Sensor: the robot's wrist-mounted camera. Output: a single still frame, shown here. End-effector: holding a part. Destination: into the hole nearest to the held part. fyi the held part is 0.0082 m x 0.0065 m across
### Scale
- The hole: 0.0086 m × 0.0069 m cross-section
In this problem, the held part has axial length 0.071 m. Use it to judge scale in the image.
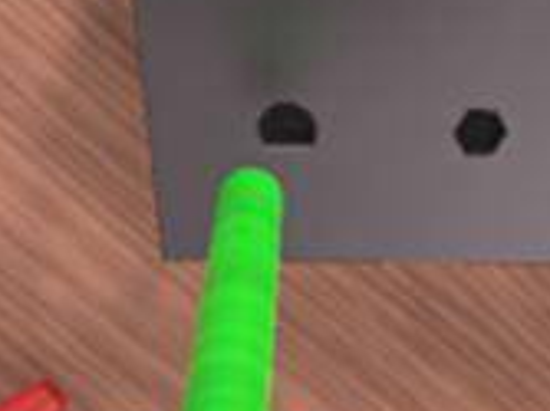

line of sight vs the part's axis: 25°
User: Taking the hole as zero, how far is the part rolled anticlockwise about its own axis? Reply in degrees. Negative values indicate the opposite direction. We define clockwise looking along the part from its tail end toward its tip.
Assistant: 0
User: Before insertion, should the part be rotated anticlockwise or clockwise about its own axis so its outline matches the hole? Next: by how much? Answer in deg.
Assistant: 0°
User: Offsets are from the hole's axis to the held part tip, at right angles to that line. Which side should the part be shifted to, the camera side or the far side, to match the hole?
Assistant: The camera side, 1.1 mm.
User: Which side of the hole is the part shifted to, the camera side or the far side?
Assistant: The far side, 1.1 mm.
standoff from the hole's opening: 20.6 mm
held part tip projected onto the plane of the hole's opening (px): [262, 134]
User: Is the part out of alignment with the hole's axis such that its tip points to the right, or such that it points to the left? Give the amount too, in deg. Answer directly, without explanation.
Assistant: 1° left
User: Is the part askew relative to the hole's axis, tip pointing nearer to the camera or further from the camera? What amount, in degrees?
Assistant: 2° further
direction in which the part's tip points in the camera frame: [-0.01, -0.58, 0.81]
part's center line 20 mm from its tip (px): [242, 269]
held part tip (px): [251, 196]
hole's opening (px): [287, 131]
